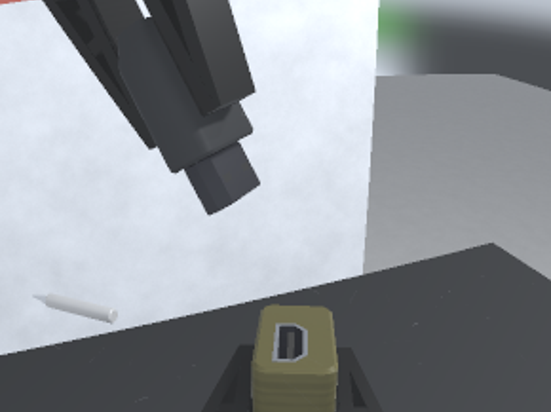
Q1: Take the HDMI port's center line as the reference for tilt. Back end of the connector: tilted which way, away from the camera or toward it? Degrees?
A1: Away from the camera, 6.3°
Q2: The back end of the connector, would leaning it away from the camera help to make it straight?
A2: No
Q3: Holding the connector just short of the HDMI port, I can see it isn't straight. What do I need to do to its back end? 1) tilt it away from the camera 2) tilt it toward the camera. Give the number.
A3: 2
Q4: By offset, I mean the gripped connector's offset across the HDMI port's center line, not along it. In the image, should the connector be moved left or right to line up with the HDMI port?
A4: Right
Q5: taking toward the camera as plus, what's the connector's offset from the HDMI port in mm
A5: +5 mm
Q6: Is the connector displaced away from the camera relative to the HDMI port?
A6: No
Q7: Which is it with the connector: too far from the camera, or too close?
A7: Too close to the camera, 5 mm.
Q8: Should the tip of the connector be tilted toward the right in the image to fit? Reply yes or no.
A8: no
